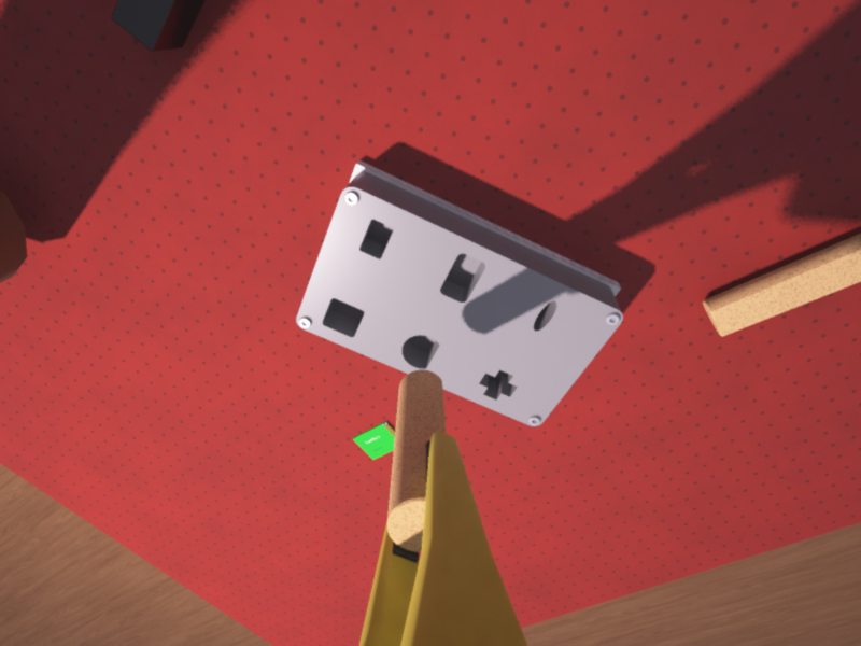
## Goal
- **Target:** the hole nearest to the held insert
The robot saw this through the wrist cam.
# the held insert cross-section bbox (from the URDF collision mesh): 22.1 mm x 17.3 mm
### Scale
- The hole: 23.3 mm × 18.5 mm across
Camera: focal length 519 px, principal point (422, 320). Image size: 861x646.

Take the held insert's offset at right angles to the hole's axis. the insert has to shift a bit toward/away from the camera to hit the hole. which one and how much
away, 10.4 mm
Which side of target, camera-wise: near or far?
Near.
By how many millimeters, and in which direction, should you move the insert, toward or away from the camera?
10.4 mm away from the camera
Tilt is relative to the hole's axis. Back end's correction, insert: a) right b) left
b
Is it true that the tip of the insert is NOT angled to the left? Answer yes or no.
no
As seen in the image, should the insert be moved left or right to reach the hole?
Left
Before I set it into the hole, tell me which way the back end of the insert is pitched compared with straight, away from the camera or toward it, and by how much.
Toward the camera by 11°
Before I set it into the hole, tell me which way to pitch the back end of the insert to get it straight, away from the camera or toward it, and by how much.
Away from the camera by 11°
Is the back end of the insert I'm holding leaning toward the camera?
Yes.
